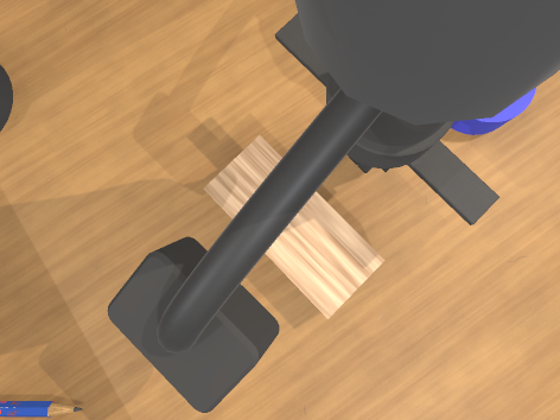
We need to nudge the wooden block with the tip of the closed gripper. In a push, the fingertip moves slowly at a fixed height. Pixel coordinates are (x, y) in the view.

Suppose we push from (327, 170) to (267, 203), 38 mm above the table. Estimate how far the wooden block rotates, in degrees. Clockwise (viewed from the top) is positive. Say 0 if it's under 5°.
-29
